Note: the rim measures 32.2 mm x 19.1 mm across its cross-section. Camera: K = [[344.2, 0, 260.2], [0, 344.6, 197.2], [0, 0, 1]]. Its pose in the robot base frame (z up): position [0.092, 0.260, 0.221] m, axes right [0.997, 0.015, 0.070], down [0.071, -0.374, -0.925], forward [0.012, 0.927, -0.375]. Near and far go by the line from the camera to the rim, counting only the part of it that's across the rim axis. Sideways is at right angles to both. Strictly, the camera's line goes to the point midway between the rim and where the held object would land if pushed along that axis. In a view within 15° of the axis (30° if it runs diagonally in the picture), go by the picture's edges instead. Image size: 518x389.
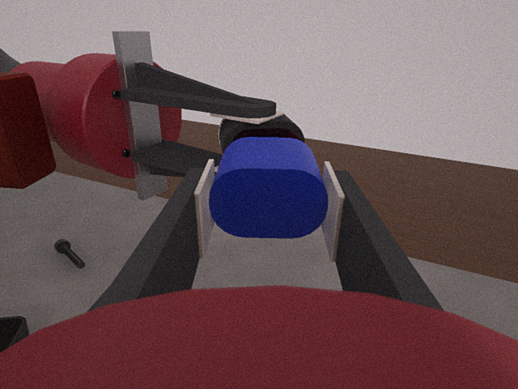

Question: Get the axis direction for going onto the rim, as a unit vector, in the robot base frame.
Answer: [-0.21, 0.98, 0.05]
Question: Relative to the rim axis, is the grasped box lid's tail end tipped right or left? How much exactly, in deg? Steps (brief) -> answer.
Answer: Leading end at (268, 166)
30 mm back along its center line: (268, 199)
If it were straight, that would be at (286, 198)
The difference has a component of 16.3 px left
At about 3.02 px/mm, that's 16.3 / 3.02 = 5.4 mm
Its tail end leans asin(5.4 / 30) = 10° that way, so its leading end points right
Answer: 10 degrees left
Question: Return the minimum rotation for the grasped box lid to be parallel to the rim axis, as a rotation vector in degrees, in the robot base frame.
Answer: [-1, -1, 12]
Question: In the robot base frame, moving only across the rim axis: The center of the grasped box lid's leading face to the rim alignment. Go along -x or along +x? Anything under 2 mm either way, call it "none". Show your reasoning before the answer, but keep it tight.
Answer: Move right ≈ 3.0 mm, along [0.81, 0.14, 0.57]
Move farther from the camera ≈ 1.7 mm, along [0.55, 0.16, -0.82]
x: 3.0 × 0.81 + 1.7 × 0.55 = 3.4 mm
Answer: +x
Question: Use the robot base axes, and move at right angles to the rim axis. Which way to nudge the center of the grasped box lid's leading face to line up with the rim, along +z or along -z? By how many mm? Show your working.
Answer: Move right ≈ 3.0 mm, along [0.81, 0.14, 0.57]
Move farther from the camera ≈ 1.7 mm, along [0.55, 0.16, -0.82]
z: 3.0 × 0.57 + 1.7 × -0.82 = 0.3 mm
Answer: 0.3 mm +z
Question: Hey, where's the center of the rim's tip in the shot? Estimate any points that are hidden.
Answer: (269, 154)
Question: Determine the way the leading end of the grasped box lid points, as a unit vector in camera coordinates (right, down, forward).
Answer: [0.02, -0.44, 0.90]
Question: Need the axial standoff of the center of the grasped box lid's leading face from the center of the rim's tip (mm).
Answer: 14.4
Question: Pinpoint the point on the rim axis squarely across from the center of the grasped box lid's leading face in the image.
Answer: (276, 166)
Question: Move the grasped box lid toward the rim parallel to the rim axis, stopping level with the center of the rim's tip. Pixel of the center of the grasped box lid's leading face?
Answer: (261, 155)
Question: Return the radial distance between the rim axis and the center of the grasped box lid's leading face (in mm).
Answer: 3.4
